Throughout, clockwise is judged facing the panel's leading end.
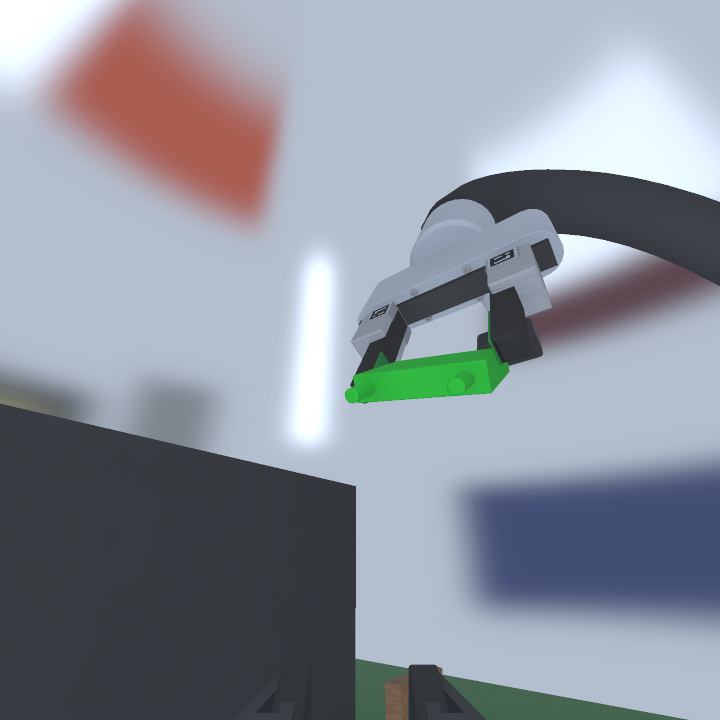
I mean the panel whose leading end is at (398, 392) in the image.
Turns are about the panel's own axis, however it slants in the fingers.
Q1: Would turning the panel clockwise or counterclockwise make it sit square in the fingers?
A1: Counterclockwise
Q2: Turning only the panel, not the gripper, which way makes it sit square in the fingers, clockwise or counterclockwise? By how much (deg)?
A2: 10° counterclockwise
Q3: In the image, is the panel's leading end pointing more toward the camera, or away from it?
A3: Toward
